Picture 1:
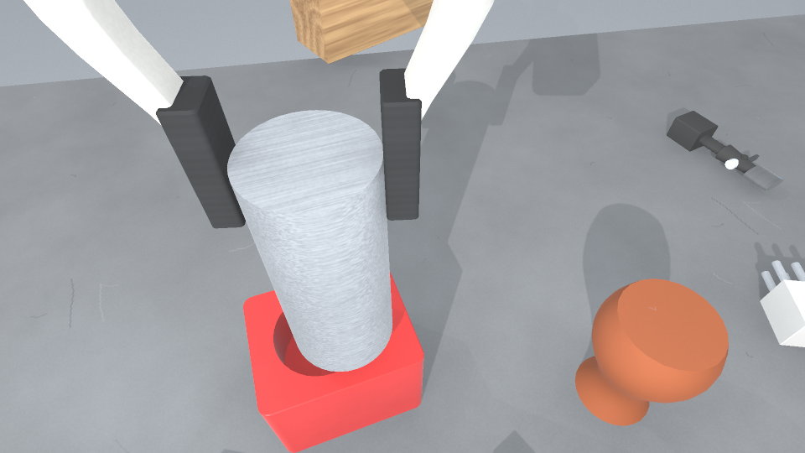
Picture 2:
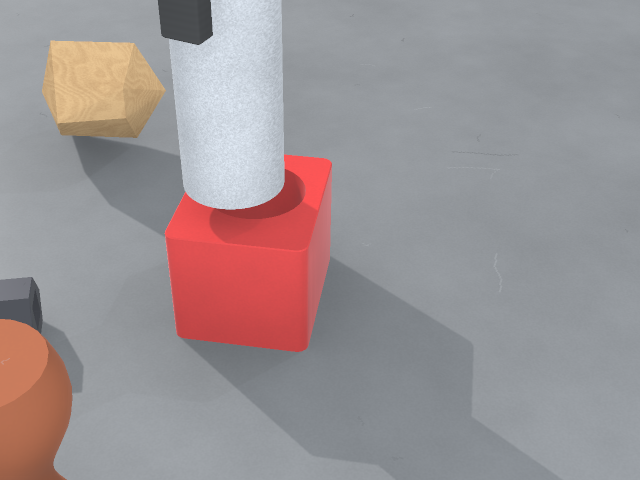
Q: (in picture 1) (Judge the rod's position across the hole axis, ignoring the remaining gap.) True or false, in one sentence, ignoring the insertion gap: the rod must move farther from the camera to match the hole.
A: True, it must move farther from the camera.
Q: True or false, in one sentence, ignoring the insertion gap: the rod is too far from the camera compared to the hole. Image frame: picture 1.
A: False, it is not too far from the camera.
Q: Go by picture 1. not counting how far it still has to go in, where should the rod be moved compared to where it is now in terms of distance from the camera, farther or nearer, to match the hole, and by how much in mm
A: farther, 5 mm
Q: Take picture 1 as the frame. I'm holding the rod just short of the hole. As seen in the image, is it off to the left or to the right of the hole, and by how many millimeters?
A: To the right, 7 mm
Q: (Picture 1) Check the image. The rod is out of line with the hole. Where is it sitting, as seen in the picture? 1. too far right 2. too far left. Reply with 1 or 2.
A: 1
